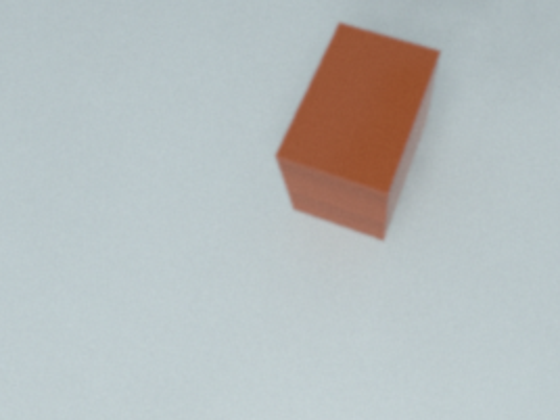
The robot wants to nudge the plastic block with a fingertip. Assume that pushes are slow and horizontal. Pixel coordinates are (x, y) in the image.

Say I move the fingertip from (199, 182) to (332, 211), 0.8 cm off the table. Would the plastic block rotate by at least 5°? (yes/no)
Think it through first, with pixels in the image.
In the image, it goes mostly right.
The center of mass is at (362, 135). Projected to the push's height, it's at (362, 154).
The push's line passes below the center of mass.
Pushing right, below the center of mass, turns it counterclockwise.
Answer: yes
